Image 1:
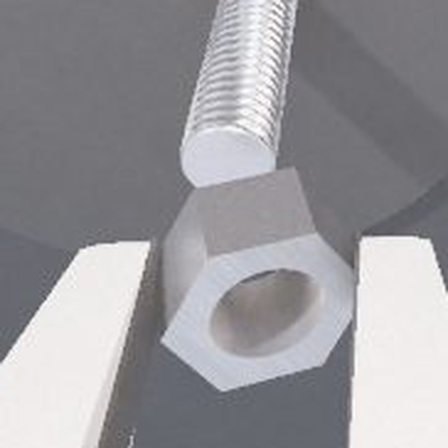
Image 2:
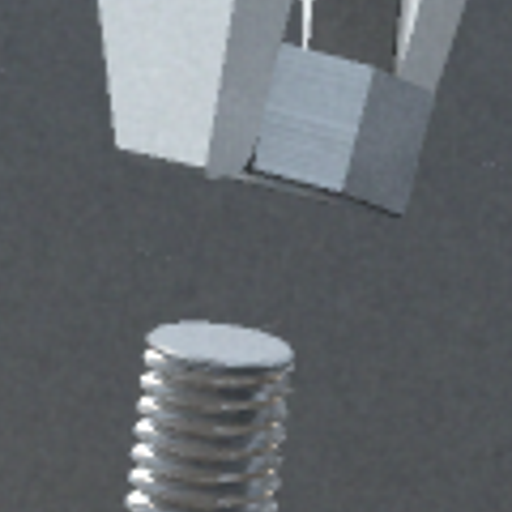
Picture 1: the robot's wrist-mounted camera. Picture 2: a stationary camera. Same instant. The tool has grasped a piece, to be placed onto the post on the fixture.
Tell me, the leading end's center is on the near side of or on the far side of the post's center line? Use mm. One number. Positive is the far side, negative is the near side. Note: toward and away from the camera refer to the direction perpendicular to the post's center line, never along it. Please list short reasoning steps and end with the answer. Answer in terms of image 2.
Image 2: leading end at (266, 182), post at (221, 342)
Image 1: leading end at (249, 241), post at (226, 164)
Let g be the gap along the axis, d the offset away from image 2's camera, and s the offset to the right in image 2
s ≈ 2.0 mm
In image 2 it looks 12.7 mm out along the axis: 0.97 g + 0.25 d = 12.7
In image 1 it looks 4.2 mm across the axis (right is positive): 0.75 d + 0.67 s = 4.2
Solving: g = 12.1 mm, d = 3.8 mm
Answer: 3.8
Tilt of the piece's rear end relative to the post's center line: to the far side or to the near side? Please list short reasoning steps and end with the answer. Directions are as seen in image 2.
If it were straight, the piece would be seen about 77° from end-on
It's seen about 93° from end-on
Its rear end leans 93 - 77 = 16° to the far side, so its leading end points to the near side
Answer: far side
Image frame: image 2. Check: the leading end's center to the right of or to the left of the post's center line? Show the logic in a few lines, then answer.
Leading end at (266, 182), post at (221, 342)
Gap along the axis ≈ 12.1 mm
Pushed straight on, it lands at (247, 332)
Its miss has a component of 25.1 px right
Scale that way ≈ 12.77 px/mm
Offset = 25.1 / 12.77 = 2.0 mm
Answer: right
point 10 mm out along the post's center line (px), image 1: (214, 227)
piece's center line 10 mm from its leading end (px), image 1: (267, 312)
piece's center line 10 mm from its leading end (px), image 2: (298, 59)
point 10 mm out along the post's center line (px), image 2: (236, 217)
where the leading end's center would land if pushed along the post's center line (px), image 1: (261, 163)
